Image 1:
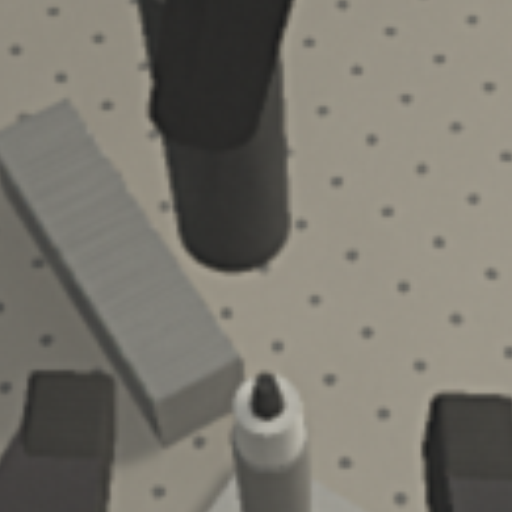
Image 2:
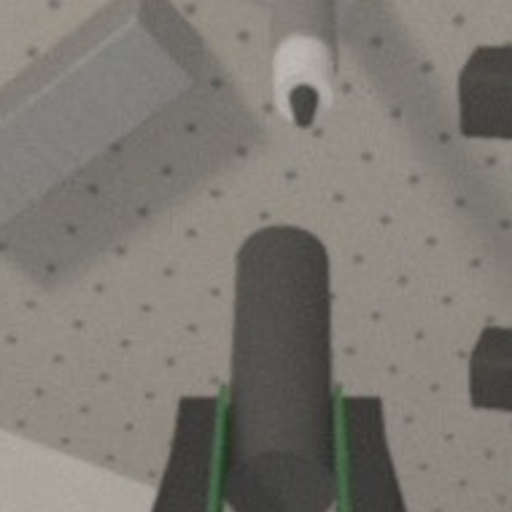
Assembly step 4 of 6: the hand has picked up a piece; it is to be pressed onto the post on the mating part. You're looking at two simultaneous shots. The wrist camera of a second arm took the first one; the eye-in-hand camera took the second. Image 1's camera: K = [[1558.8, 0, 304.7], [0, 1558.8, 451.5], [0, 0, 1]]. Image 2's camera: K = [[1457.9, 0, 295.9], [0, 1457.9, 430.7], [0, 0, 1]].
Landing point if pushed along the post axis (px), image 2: x=284, y=135
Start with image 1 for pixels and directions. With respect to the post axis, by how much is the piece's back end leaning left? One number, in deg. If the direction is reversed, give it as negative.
0
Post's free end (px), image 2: x=303, y=120
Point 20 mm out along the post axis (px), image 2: x=304, y=192
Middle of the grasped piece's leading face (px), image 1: x=234, y=225
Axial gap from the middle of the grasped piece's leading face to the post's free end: 33.3 mm
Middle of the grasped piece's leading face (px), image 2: x=282, y=262
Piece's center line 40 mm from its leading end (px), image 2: x=280, y=464
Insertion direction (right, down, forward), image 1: [0.02, 0.40, 0.92]
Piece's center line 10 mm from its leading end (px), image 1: x=228, y=175
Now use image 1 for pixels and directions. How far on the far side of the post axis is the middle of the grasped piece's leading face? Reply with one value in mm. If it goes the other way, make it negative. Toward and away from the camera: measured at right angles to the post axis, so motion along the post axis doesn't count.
+3.5
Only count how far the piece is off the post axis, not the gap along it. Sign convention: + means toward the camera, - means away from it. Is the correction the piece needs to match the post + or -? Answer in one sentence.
The correction is +.
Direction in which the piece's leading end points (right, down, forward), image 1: [0.02, 0.40, 0.92]
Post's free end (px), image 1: x=265, y=382
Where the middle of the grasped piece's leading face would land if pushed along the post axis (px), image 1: x=248, y=359
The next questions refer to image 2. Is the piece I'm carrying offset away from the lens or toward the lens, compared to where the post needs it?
It's offset away from the lens.
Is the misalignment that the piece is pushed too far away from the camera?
Yes
